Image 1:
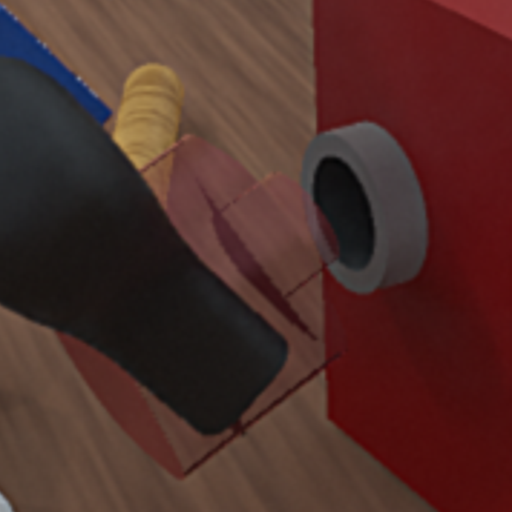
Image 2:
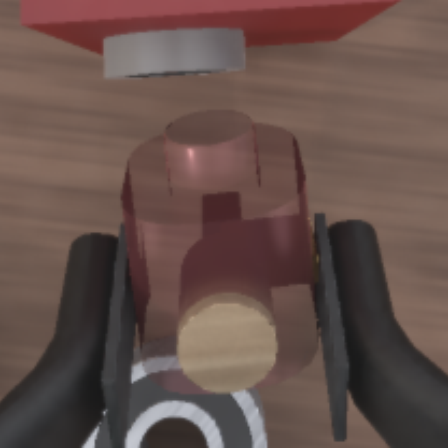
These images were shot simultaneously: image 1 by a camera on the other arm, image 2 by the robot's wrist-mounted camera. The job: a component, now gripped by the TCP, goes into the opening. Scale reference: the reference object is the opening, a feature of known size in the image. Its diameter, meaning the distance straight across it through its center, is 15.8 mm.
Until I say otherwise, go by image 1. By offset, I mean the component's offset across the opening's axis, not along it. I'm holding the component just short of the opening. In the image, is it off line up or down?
up
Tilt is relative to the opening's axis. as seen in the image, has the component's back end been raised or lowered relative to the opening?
it's been lowered.
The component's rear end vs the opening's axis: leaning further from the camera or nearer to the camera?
further
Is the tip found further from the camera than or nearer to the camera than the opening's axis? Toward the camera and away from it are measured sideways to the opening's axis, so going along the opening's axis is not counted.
nearer
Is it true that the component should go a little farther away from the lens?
Yes
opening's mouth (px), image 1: (343,213)
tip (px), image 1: (305,214)
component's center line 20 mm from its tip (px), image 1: (181,307)
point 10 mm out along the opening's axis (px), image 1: (277,232)
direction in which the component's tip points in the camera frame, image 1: [0.77, -0.56, 0.31]
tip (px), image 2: (208,126)
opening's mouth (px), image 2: (175,73)
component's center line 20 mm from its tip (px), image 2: (221,247)
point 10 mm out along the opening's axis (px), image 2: (179,139)
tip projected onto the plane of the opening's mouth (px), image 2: (205,70)
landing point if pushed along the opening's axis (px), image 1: (361,199)
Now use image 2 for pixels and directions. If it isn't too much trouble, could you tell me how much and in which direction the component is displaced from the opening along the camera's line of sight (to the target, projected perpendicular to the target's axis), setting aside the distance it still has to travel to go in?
4.1 mm toward the camera
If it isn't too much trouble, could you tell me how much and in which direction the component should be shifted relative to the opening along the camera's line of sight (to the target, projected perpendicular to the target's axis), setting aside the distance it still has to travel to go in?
4.1 mm away from the camera
